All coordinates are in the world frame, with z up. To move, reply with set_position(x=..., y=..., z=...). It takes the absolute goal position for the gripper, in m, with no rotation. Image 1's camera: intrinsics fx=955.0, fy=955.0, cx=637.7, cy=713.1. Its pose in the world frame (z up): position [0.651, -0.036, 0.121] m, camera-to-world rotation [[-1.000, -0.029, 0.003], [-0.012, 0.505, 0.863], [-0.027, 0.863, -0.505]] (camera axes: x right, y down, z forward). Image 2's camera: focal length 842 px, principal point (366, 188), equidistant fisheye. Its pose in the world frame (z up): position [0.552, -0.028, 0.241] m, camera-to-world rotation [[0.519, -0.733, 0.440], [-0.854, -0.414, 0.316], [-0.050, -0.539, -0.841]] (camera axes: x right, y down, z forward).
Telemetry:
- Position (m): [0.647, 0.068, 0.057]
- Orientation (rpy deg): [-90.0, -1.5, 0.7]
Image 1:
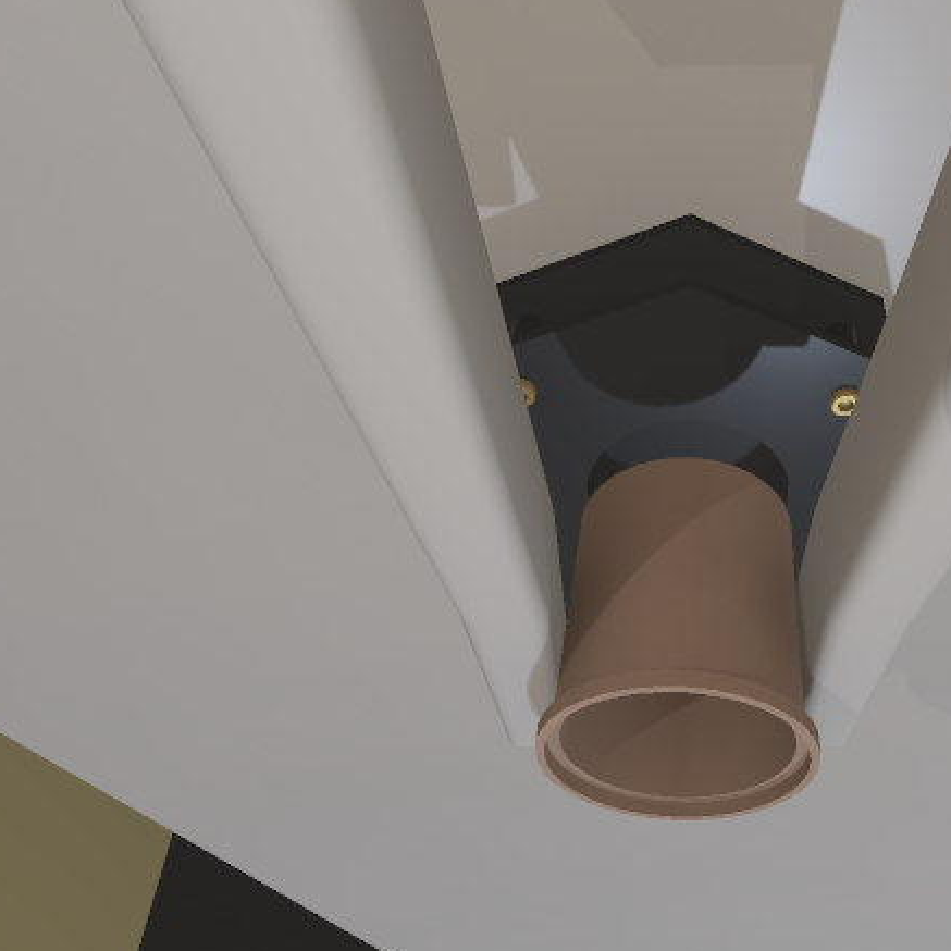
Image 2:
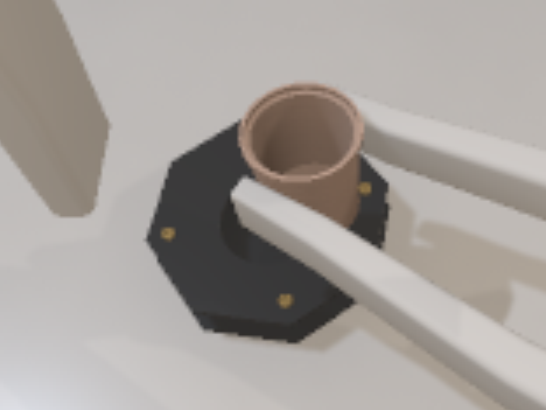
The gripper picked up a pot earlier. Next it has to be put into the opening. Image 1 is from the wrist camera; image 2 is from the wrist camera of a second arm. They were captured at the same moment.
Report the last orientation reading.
[-90.0, -1.5, 0.7]
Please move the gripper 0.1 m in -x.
set_position(x=0.547, y=0.068, z=0.057)
